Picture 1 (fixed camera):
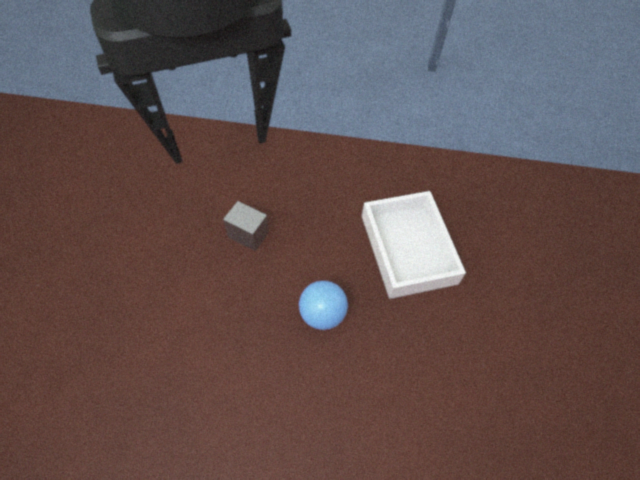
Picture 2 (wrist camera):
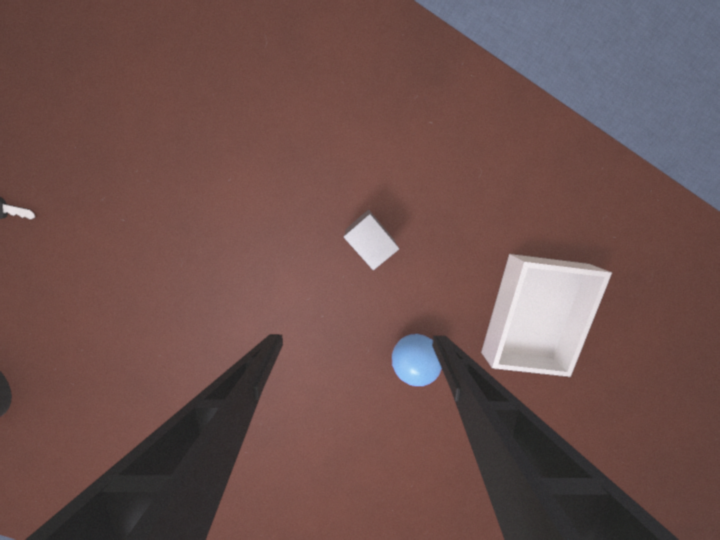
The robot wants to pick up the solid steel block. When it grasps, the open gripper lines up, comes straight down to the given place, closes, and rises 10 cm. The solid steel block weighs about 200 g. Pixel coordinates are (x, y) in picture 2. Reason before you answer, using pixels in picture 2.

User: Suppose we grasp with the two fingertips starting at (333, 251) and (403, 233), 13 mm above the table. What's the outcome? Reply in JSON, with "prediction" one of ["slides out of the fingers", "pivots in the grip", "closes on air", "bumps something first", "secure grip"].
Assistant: Way in: clear.
The fingers overlap it by 19 mm from their tips.
Width at the pads: 27 mm
Once gripped, the pads press on it about 15° from head-on.
Weight: about 200 g
Center of mass: (370, 238), 3 mm horizontally from the middle of where it's gripped
The pads can hold that.
Answer: {"prediction": "secure grip"}
